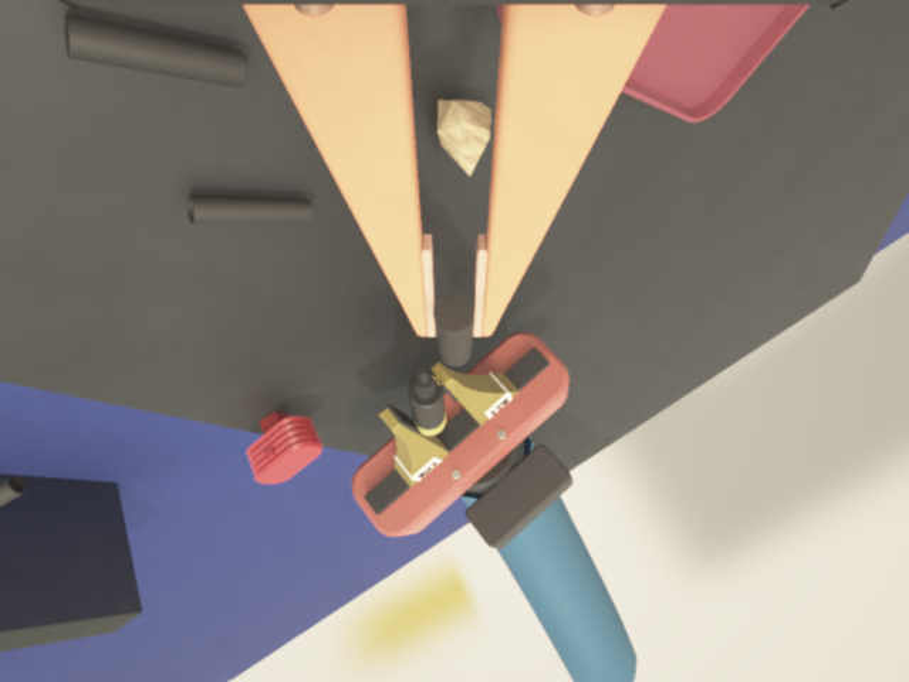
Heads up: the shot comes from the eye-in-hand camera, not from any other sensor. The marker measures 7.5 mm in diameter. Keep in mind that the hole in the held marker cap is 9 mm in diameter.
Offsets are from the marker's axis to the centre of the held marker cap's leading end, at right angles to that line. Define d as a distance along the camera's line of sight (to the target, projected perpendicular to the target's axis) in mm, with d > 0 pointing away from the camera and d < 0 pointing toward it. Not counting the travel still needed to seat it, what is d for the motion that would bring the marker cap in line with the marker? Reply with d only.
-2.6
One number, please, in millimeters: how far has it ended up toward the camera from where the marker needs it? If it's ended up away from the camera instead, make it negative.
-2.6 mm
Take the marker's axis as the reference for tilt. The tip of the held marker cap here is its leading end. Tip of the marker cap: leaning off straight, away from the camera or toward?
Away
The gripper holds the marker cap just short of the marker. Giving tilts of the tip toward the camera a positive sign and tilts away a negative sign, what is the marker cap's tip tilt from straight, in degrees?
-11°
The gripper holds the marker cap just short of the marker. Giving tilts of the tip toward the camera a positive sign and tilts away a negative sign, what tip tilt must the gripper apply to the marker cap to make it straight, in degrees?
+11°
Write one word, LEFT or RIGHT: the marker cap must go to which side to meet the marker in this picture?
LEFT
